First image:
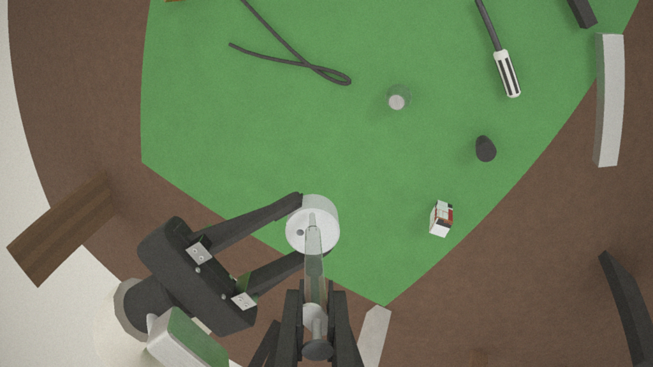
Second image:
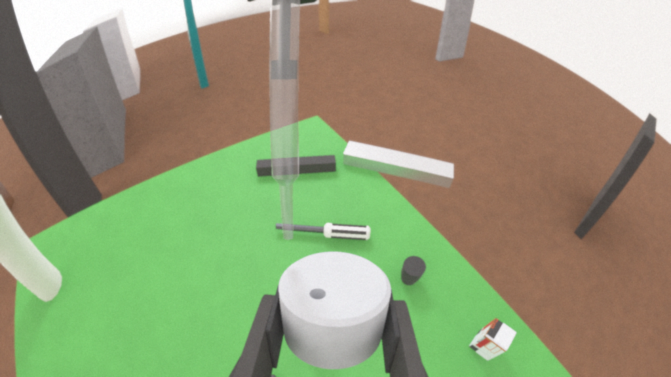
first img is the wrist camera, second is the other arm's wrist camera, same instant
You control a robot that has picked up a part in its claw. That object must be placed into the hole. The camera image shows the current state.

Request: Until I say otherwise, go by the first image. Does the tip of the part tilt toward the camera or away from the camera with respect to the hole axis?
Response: away
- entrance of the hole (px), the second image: [317, 293]
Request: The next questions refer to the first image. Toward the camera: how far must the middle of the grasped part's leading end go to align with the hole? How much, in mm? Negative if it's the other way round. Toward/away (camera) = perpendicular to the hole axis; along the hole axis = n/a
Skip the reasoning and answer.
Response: -21
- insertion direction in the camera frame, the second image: [-0.03, 0.92, 0.39]
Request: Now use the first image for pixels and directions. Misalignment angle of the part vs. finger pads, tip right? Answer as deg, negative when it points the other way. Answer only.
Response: -3
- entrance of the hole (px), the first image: [300, 232]
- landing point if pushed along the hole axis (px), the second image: [289, 259]
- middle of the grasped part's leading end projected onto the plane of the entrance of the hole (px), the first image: [312, 207]
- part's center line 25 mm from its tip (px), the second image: [285, 172]
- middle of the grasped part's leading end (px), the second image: [288, 237]
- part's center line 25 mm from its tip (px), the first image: [312, 233]
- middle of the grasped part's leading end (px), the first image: [312, 214]
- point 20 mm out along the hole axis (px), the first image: [298, 248]
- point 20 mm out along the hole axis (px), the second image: [317, 244]
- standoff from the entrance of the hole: 10 mm
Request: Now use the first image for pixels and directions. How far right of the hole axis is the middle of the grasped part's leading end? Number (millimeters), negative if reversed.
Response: 7
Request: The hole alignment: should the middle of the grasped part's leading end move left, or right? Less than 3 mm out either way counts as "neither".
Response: left
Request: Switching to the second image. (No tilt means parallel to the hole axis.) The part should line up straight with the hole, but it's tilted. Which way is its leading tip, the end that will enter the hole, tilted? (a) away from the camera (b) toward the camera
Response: b
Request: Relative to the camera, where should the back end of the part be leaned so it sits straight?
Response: Toward the camera
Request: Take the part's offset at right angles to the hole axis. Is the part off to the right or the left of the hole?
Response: It's off to the left.
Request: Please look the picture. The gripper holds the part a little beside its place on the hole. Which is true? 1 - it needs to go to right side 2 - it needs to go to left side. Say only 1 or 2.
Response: 1
